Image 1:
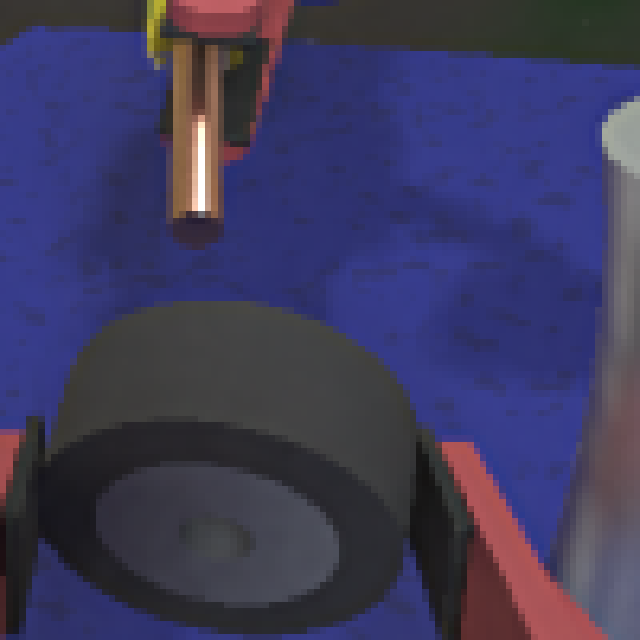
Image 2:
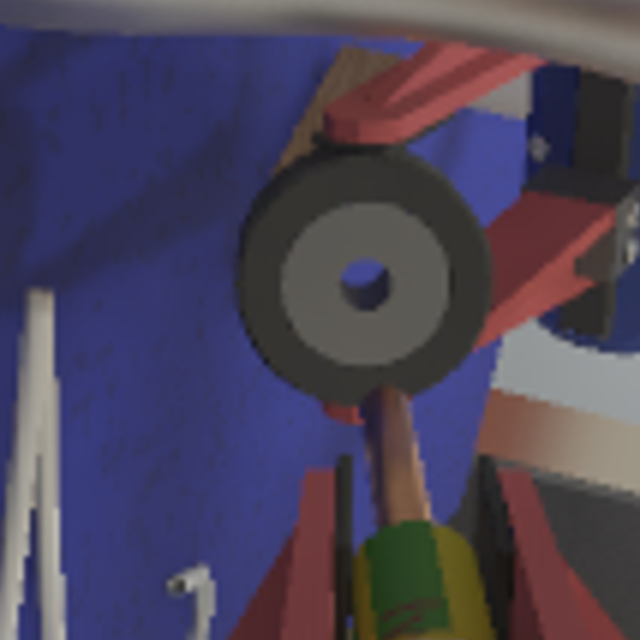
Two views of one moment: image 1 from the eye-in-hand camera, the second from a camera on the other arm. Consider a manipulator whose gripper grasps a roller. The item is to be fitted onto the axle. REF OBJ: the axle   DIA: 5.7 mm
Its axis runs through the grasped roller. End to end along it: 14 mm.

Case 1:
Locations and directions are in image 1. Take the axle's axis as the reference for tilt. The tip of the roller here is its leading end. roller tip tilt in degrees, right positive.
10
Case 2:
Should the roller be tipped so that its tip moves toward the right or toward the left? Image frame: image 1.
Its tip should move toward the left.
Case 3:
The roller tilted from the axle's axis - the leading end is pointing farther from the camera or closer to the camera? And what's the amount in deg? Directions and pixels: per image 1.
farther, 1 deg
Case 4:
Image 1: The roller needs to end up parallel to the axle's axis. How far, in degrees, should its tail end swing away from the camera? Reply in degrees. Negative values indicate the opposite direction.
1
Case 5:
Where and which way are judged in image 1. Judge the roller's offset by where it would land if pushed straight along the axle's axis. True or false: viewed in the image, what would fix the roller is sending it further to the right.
False
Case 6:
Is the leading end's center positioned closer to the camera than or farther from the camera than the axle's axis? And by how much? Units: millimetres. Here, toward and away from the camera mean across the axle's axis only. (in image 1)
farther, 1 mm
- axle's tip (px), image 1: (196, 230)
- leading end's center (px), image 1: (241, 415)
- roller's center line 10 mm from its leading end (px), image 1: (224, 500)
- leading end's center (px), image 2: (365, 285)
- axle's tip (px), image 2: (384, 408)
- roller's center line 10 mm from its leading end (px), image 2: (360, 268)
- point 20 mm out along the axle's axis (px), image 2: (370, 332)
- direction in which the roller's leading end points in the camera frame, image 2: [0.03, 0.24, -0.97]
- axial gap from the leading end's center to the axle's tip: 24 mm
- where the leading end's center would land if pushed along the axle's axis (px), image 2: (381, 373)
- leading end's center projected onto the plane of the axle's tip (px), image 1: (238, 234)
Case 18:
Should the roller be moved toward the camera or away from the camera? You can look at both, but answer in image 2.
away from the camera
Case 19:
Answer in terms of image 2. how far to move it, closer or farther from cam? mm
farther, 5 mm
